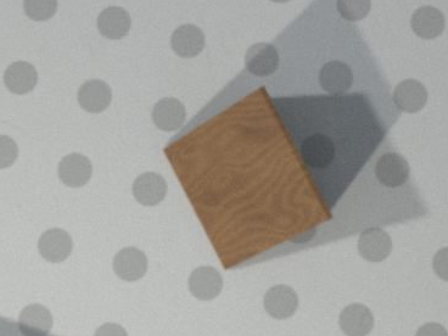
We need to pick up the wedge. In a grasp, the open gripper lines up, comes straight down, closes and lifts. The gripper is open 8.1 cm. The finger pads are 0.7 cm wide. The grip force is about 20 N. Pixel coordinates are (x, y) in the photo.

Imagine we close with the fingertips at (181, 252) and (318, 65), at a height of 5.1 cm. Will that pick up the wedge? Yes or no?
No
